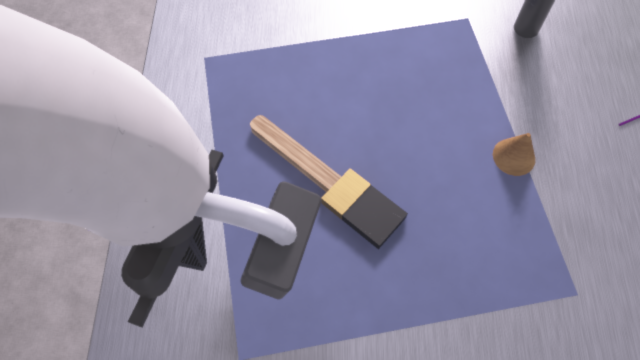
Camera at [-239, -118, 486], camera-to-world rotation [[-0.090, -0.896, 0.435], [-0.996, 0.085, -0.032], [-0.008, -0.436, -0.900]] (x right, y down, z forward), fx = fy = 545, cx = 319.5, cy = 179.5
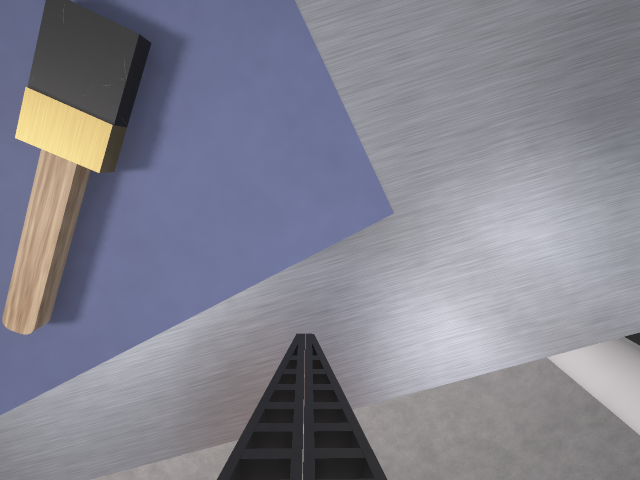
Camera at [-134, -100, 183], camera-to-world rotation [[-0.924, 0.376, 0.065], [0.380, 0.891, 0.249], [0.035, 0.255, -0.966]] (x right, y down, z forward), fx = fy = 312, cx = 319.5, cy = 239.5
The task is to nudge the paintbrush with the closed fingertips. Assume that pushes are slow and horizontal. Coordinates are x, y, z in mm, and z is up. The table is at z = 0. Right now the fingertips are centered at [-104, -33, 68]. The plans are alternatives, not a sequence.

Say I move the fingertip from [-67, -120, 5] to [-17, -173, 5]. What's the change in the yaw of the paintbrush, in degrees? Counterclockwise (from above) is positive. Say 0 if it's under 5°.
23

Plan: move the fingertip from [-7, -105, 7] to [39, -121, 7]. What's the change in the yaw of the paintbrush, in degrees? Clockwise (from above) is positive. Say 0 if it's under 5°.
18

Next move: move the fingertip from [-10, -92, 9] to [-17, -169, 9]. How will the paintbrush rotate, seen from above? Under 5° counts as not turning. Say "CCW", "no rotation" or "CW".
no rotation

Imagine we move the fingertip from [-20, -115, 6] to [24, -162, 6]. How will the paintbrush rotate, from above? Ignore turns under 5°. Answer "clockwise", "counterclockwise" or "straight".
clockwise

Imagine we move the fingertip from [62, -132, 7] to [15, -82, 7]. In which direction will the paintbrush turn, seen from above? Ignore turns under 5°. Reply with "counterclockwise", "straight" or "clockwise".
counterclockwise

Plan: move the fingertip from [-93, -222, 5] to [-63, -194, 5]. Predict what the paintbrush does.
It slides along with almost no turn.

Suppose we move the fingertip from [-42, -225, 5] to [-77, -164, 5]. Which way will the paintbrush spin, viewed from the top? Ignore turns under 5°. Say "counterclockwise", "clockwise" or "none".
clockwise

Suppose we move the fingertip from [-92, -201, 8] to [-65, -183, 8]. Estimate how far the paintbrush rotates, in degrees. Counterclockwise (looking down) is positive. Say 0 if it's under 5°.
0

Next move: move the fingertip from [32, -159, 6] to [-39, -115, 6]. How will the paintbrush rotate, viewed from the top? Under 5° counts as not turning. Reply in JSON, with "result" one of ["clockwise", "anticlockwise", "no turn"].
{"result": "anticlockwise"}

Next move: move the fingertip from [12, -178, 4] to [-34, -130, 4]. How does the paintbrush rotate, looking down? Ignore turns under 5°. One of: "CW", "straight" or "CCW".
CW

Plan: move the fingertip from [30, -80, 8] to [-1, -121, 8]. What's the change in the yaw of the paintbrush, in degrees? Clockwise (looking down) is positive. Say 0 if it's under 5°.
0
